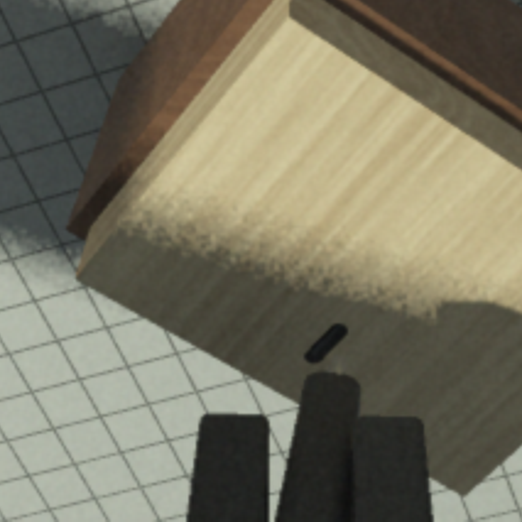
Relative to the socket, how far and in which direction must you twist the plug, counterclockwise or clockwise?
Twist it 36° clockwise.

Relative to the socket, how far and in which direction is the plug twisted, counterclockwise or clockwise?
It's twisted 36° counterclockwise.

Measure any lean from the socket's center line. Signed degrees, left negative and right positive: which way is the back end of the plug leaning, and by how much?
-8°

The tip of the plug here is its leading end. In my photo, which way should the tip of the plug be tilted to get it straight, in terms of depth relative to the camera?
Toward the camera

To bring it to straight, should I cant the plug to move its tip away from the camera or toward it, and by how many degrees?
Tip toward the camera, 5°

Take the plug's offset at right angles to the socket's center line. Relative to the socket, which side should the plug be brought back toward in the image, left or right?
Left

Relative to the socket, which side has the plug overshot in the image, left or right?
Right
